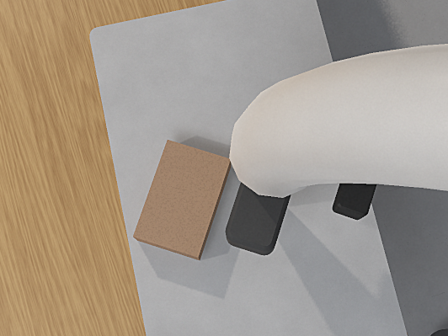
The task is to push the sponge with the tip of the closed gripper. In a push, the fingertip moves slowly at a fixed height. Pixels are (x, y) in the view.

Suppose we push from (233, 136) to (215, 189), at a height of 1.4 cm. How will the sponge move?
It slides, and turns clockwise by about 15° (seen from above).

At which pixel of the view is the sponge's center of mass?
(183, 200)

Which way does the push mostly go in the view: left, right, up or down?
down
